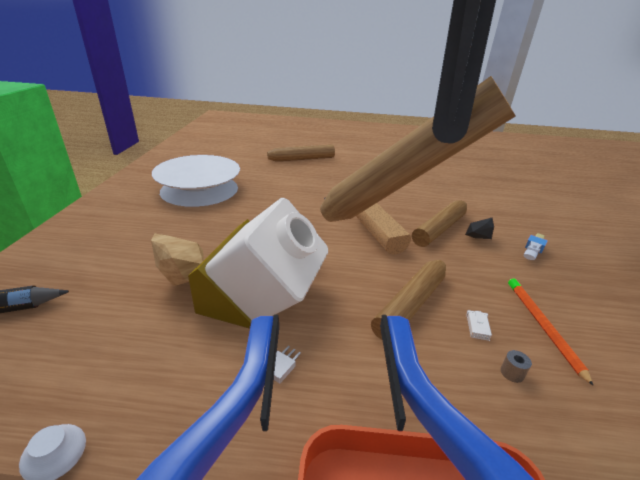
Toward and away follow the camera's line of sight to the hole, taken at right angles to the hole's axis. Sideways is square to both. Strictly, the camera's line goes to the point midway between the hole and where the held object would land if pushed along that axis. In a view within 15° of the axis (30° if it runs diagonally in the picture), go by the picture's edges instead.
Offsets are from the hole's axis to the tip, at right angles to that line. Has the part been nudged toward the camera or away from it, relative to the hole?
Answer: Toward it
